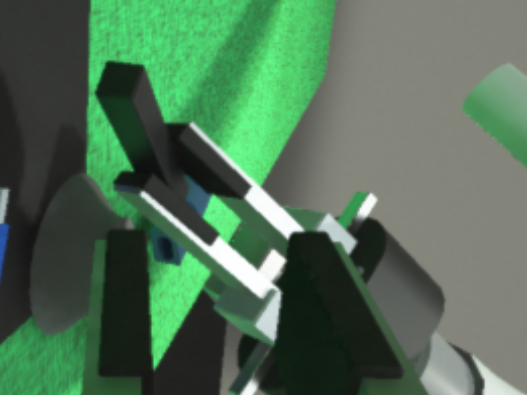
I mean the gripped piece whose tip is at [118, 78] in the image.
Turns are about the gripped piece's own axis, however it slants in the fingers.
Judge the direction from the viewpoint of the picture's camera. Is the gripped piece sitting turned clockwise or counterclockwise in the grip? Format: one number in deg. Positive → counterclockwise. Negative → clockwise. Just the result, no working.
18.9
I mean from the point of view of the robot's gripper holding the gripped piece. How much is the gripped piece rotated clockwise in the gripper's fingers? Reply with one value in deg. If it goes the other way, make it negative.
18.9
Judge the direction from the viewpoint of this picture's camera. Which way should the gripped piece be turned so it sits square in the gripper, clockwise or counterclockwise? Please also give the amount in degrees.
18.9 deg clockwise
